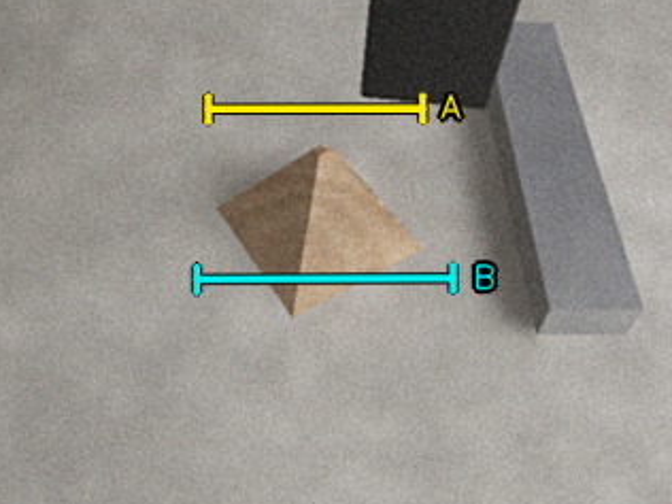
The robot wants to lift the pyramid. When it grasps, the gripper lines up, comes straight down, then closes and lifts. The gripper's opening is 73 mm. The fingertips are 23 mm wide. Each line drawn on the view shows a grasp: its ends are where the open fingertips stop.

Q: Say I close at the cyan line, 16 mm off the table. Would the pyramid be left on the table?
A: Yes
